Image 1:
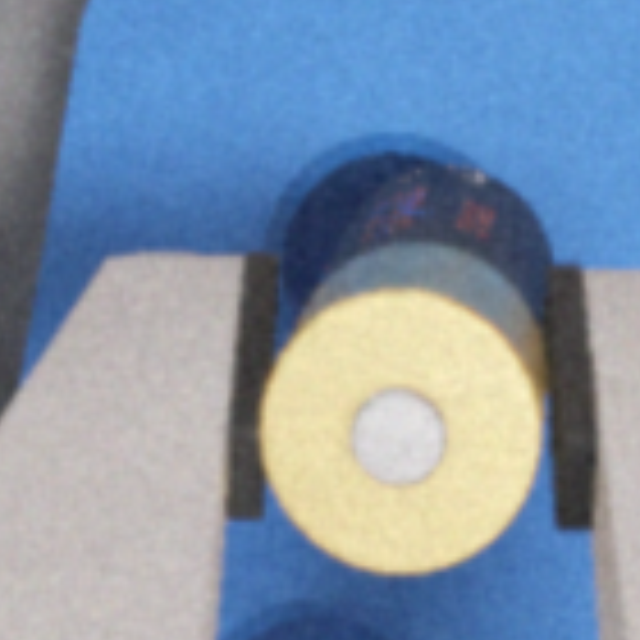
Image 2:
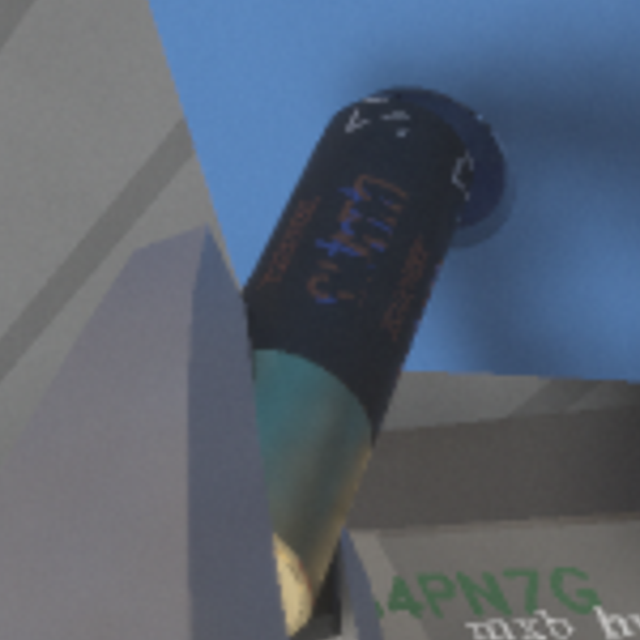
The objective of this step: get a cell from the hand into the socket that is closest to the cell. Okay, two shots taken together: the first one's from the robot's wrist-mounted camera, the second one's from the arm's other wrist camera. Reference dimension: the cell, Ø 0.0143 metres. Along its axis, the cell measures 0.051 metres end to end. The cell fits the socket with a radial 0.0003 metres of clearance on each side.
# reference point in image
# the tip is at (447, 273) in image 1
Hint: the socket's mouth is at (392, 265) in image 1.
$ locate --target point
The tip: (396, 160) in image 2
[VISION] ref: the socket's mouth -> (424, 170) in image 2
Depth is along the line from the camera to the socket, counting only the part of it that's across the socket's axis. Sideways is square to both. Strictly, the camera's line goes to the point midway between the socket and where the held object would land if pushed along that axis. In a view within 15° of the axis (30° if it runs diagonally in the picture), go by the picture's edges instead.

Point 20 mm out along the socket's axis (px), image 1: (399, 293)
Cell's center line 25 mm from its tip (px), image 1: (426, 342)
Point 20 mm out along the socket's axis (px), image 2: (344, 293)
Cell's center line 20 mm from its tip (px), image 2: (334, 301)
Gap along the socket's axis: 4 mm
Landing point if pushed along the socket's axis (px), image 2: (412, 137)
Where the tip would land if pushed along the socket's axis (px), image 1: (444, 267)
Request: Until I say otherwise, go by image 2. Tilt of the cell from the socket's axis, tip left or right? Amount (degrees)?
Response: 7° left
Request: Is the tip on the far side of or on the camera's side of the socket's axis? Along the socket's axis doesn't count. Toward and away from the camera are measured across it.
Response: Camera's side
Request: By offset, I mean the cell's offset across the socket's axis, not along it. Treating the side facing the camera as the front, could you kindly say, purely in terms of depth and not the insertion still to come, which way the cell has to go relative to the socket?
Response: Toward the back
